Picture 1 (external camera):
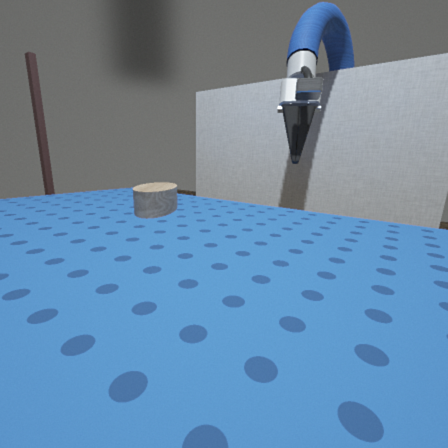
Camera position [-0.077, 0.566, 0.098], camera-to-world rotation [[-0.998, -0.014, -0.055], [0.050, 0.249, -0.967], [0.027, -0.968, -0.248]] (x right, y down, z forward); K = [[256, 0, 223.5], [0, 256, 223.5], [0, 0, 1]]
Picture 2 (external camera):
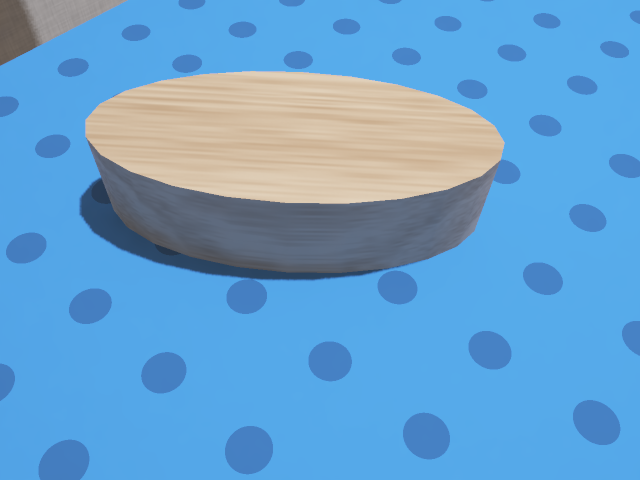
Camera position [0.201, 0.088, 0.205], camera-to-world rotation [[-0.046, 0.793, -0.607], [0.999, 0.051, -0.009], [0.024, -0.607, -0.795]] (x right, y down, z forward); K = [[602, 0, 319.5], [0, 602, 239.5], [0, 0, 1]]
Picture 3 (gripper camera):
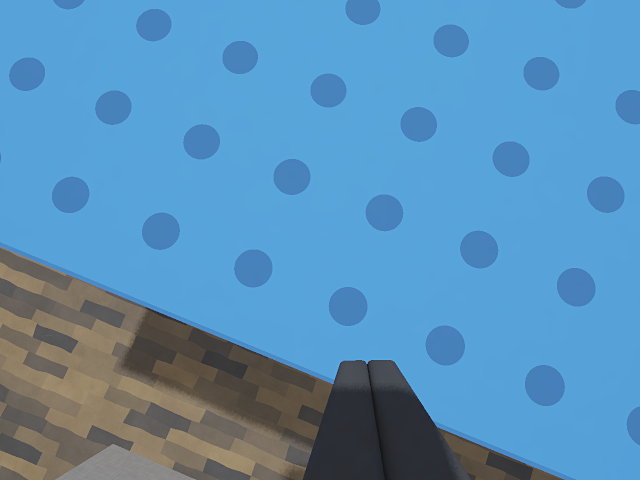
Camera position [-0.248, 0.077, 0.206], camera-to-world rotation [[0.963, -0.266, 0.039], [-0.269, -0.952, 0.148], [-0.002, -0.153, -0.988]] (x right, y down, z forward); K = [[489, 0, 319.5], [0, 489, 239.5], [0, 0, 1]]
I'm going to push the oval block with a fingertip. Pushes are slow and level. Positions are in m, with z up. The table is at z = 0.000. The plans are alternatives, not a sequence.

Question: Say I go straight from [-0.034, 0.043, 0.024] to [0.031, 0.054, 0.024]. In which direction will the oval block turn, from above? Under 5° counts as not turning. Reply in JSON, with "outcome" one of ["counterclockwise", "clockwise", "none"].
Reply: {"outcome": "counterclockwise"}

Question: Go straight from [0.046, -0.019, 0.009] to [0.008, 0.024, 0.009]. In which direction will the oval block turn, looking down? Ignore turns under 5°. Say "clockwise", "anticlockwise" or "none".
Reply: clockwise

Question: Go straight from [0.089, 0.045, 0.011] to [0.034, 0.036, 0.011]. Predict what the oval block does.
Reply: It slides, and turns clockwise by about 25° (seen from above).
